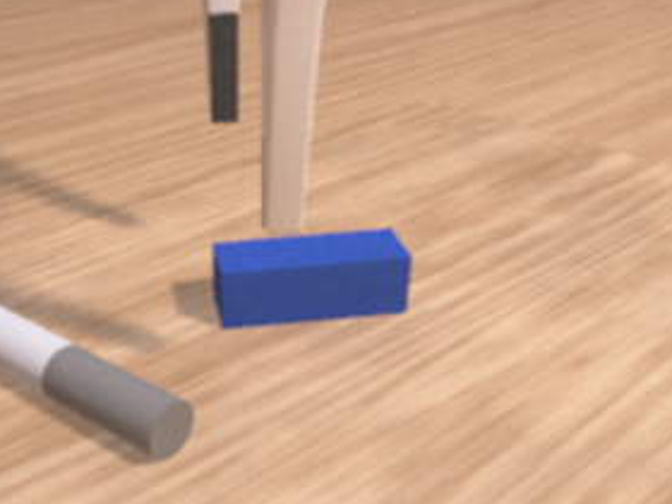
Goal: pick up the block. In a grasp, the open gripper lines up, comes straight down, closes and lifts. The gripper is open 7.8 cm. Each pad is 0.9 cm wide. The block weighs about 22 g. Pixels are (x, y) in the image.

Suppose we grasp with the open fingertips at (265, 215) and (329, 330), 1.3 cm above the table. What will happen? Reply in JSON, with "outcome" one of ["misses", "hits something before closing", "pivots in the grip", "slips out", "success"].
{"outcome": "success"}
